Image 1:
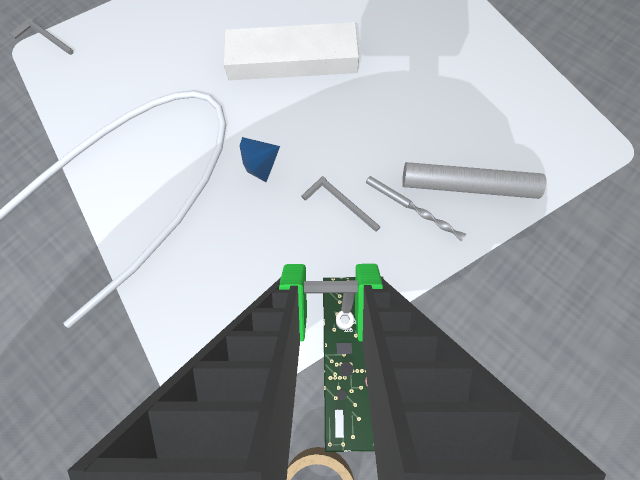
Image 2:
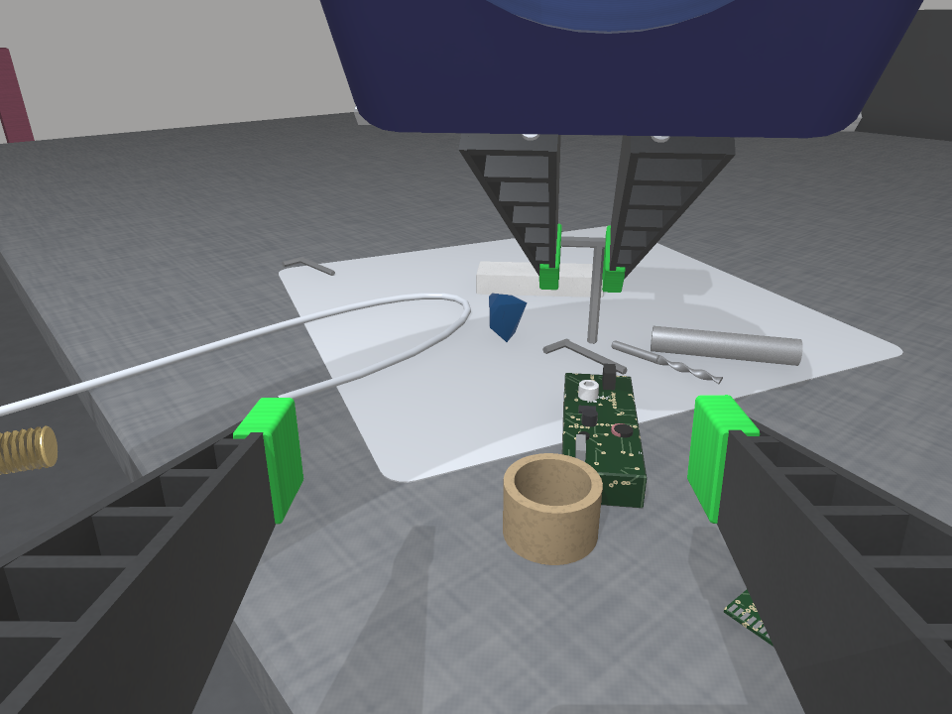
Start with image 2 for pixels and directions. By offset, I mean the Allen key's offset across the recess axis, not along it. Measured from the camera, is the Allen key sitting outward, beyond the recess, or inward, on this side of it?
Outward
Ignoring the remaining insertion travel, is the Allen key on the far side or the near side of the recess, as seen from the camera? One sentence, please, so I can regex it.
It is on the far side.
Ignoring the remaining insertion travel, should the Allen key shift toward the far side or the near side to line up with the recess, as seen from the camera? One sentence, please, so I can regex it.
It should shift toward the near side.
